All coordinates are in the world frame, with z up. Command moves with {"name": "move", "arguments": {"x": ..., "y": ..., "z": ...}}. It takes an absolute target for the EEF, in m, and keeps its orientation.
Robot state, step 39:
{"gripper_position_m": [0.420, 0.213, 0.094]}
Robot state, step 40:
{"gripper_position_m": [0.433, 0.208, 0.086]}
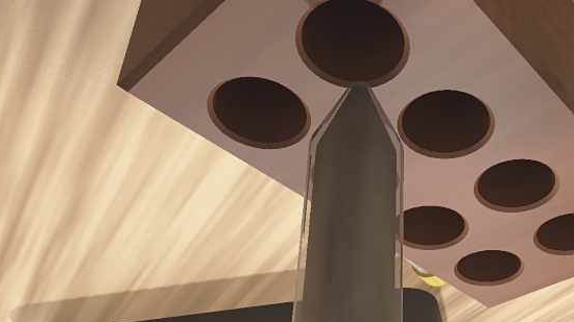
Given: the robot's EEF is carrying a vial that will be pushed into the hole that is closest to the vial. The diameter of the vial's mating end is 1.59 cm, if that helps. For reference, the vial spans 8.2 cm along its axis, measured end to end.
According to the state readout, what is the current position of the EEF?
[0.433, 0.208, 0.086]

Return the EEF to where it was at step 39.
{"name": "move", "arguments": {"x": 0.420, "y": 0.213, "z": 0.094}}
